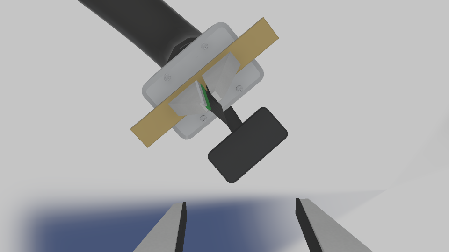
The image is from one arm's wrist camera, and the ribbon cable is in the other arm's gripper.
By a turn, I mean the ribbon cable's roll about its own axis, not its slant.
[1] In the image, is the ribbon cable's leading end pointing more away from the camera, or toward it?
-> Toward
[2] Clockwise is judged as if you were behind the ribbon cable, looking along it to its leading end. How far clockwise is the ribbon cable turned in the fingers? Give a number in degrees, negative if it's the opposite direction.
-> -18
